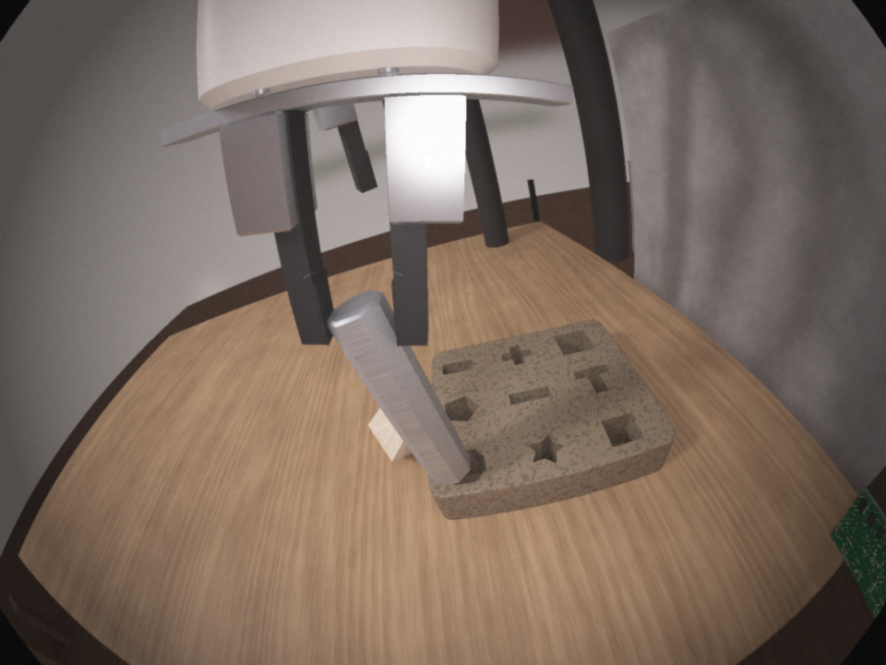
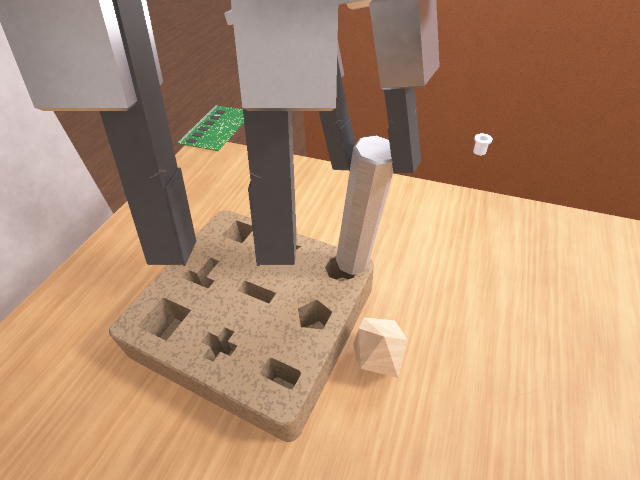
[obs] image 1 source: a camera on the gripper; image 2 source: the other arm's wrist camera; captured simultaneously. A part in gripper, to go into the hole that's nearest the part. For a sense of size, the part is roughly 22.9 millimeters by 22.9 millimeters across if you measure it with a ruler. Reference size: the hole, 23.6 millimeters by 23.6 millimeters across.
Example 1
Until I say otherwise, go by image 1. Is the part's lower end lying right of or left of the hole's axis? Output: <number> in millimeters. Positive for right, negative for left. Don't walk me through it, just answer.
-7.5

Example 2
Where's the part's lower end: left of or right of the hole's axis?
Left

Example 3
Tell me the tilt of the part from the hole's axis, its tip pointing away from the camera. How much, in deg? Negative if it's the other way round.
-3

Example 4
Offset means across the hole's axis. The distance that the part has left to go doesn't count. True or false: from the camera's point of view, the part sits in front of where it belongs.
True

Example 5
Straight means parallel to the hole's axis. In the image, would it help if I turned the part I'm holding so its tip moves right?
No

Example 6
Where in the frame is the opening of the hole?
(464, 465)

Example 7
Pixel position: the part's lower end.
(450, 468)

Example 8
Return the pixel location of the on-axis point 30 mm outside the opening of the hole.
(453, 433)

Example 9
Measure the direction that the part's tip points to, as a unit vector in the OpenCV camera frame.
[0.36, 0.81, 0.46]

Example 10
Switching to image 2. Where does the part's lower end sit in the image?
(352, 262)

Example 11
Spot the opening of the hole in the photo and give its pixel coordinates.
(341, 267)

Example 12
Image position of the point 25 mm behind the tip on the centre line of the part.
(356, 241)

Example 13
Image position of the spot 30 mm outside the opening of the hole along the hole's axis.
(341, 240)

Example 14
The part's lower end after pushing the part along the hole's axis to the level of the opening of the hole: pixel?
(352, 266)

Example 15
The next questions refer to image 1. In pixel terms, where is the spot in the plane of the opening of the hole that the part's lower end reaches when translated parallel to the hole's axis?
(452, 473)

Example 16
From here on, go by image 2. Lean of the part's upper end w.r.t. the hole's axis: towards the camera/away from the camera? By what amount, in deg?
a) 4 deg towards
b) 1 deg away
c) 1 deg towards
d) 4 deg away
a

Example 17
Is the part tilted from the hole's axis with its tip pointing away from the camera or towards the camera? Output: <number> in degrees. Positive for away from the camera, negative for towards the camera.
4

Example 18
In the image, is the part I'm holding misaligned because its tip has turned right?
No
